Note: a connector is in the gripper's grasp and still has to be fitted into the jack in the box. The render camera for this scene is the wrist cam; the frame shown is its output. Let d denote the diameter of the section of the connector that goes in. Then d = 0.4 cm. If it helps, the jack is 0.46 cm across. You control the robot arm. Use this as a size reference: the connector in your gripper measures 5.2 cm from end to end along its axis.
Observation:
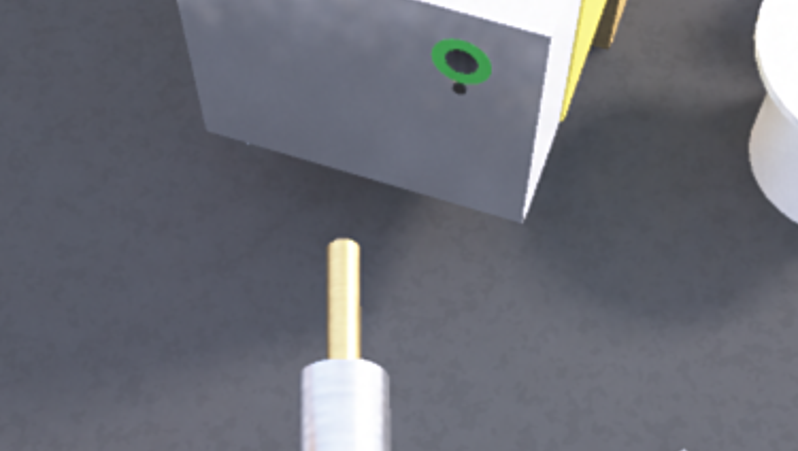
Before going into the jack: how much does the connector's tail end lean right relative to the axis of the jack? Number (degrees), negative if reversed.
+19.4

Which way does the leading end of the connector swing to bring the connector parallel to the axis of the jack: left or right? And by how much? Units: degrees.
19.4° right

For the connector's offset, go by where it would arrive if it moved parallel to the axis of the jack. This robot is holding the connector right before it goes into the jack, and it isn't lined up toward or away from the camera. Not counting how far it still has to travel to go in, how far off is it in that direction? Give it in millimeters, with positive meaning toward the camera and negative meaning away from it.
-1 mm

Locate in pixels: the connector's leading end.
(343, 244)

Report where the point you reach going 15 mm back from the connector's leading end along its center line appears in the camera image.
(343, 356)

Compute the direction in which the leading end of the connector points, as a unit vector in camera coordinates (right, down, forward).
[-0.02, -0.93, 0.36]

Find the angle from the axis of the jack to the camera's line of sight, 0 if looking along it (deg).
52.4

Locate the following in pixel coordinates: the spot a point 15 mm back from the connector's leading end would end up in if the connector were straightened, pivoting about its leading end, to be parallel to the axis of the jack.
(299, 349)

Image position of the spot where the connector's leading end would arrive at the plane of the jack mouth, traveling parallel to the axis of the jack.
(422, 52)

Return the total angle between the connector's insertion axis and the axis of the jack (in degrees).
19.9

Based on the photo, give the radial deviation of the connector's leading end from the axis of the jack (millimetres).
5
